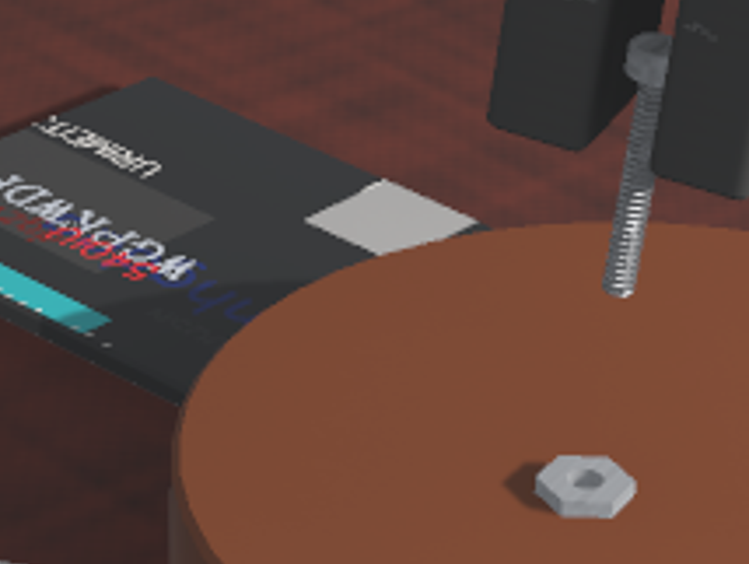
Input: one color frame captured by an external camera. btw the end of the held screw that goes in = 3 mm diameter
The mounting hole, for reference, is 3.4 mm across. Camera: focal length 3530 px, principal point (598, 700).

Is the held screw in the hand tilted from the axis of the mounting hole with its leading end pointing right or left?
Left

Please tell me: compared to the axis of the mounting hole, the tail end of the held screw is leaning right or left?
Right

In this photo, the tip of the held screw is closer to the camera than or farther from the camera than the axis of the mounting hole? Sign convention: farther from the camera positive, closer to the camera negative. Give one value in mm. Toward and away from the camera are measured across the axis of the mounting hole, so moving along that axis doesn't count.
-2

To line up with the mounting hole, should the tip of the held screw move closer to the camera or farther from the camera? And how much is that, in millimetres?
Farther, 2 mm

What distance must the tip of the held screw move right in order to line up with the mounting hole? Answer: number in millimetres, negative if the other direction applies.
-1

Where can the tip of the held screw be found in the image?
(617, 289)

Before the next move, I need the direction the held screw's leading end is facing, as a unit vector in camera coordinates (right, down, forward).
[-0.16, 0.82, 0.55]

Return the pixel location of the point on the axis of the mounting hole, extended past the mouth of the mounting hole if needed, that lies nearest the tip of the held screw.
(604, 280)

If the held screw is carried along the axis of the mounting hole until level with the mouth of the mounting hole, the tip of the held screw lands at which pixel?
(598, 488)

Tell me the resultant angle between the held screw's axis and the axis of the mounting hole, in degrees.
5°
